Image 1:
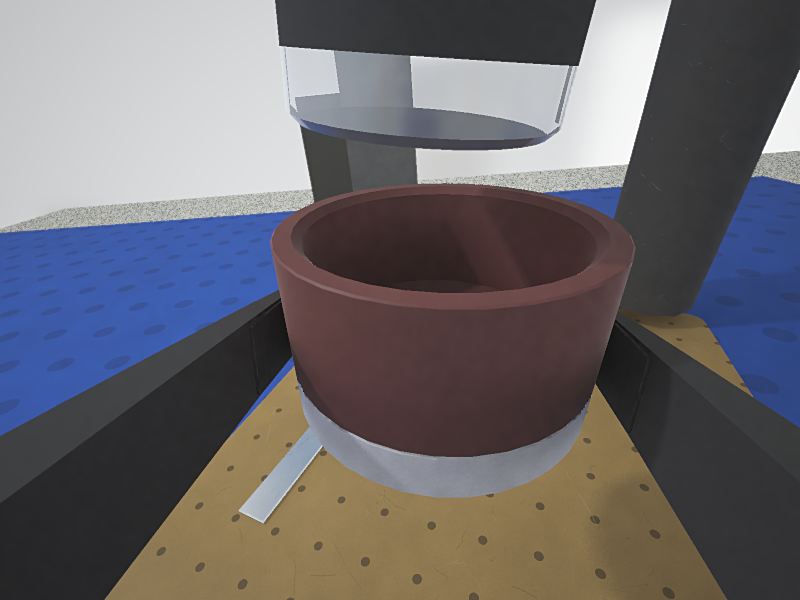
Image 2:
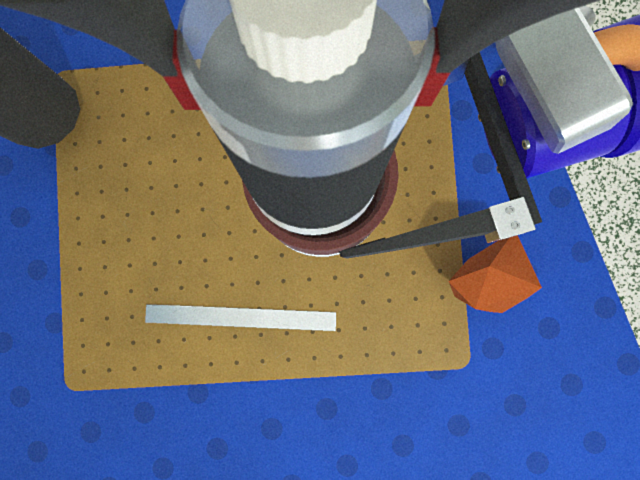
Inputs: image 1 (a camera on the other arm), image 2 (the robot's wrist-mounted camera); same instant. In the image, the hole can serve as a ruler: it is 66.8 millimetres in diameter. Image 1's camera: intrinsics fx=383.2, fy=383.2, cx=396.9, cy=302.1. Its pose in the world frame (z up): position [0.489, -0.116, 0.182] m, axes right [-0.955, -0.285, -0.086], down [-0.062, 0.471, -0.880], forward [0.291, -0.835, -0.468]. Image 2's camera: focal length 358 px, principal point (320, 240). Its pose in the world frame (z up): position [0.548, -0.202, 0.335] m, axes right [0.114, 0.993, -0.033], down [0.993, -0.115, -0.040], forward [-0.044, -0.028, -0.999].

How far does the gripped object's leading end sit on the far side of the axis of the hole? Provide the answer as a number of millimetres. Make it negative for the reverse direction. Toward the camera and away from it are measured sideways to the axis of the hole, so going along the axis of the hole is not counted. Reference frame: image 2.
-6.3

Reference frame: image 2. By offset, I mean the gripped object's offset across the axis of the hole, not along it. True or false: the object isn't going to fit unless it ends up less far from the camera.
False

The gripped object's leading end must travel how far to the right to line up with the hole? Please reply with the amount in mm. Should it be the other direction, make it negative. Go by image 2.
3.2

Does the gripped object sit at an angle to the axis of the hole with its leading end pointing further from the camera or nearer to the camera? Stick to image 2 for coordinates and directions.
nearer
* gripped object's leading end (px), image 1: (421, 123)
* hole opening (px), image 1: (444, 221)
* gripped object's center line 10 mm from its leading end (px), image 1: (426, 70)
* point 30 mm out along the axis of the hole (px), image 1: (449, 73)
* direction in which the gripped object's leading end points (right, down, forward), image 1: [-0.06, 0.83, 0.55]
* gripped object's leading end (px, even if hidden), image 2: (313, 173)
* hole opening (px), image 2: (319, 172)
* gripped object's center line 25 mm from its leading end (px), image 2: (311, 147)
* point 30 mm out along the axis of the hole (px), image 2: (317, 151)
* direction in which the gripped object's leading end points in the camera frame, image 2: [0.00, 0.21, 0.98]
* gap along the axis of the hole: 20.9 mm
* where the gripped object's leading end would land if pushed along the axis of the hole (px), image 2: (314, 185)
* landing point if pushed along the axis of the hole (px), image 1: (421, 215)

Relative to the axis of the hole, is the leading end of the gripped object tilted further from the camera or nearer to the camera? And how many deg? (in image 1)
3.0° further

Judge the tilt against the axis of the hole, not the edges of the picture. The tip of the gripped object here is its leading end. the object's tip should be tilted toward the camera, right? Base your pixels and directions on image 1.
yes

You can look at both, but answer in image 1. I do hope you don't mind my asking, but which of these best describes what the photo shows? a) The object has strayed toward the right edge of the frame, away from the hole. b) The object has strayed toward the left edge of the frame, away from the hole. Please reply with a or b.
b

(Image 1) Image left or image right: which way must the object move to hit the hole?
Image right

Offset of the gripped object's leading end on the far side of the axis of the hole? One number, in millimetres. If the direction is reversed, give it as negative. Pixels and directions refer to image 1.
4.4
